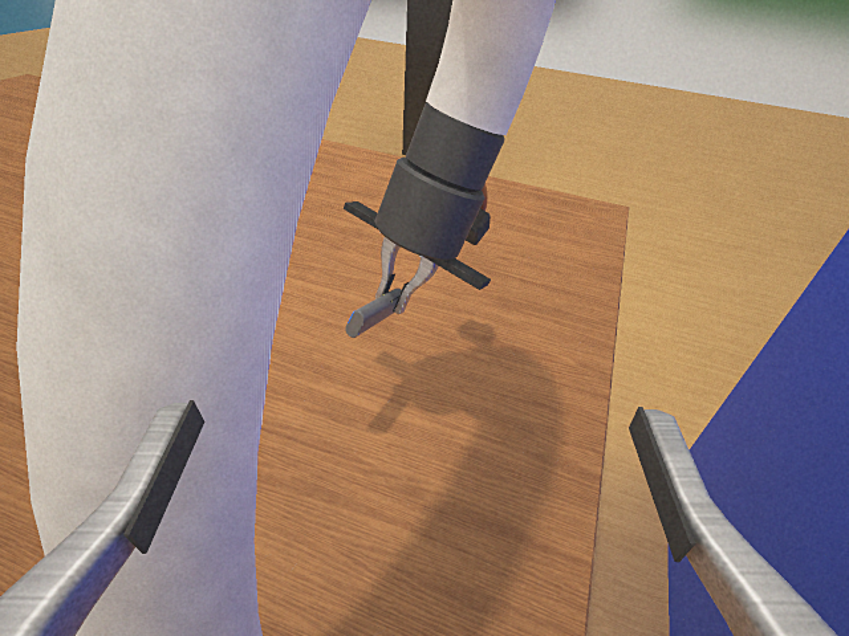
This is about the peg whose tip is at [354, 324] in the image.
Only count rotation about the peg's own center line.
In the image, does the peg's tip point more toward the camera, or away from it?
Toward
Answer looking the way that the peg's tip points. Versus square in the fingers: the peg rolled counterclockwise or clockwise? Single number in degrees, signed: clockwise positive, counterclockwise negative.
-7.5
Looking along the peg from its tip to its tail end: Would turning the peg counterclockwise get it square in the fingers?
Yes
